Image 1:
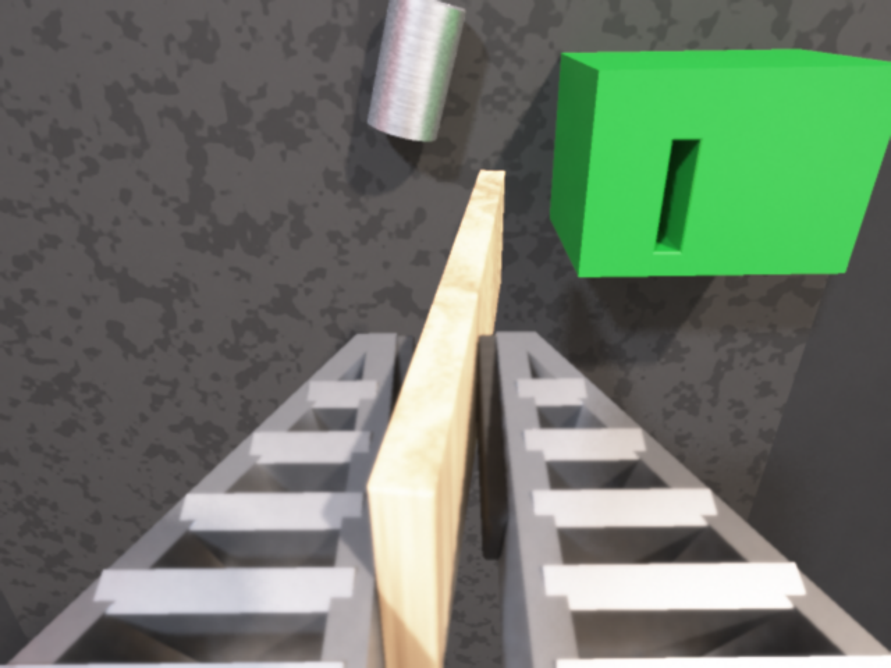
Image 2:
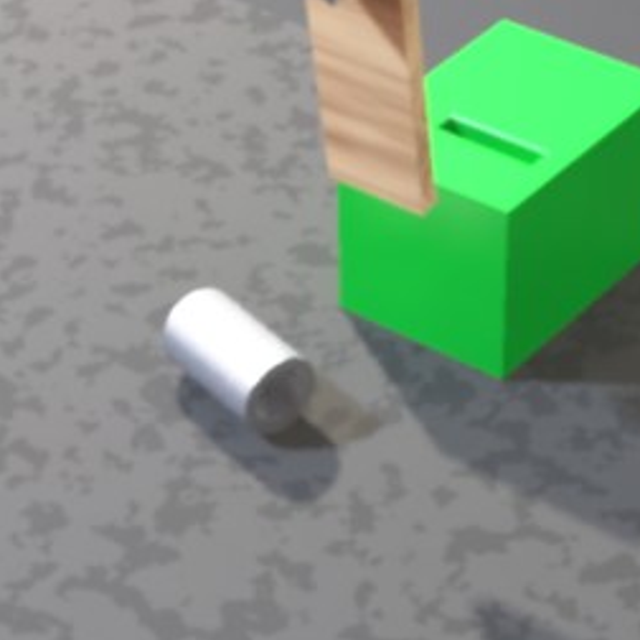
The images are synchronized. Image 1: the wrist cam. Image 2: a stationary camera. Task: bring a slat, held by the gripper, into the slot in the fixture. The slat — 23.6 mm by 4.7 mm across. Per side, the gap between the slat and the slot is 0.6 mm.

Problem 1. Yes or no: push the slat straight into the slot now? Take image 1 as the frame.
No. Tilt the slat's tail end 8° right, pivoting on its tip. Shift the slat 41.2 mm right and 3.0 mm up in the image. Then guide it straight in.

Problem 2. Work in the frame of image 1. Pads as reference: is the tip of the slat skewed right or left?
right
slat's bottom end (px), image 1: (490, 228)
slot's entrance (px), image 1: (676, 198)
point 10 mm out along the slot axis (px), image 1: (693, 213)
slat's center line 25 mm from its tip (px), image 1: (480, 277)
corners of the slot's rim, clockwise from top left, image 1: (672, 140), (701, 140), (680, 252), (654, 252)
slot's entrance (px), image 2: (490, 140)
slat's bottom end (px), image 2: (382, 189)
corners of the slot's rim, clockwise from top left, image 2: (435, 127), (451, 115), (547, 152), (531, 165)
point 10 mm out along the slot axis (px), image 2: (491, 99)
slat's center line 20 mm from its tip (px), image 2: (373, 112)
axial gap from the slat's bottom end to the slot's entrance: 10.7 mm
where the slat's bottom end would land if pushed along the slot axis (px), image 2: (382, 233)
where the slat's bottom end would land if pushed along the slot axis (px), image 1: (487, 212)
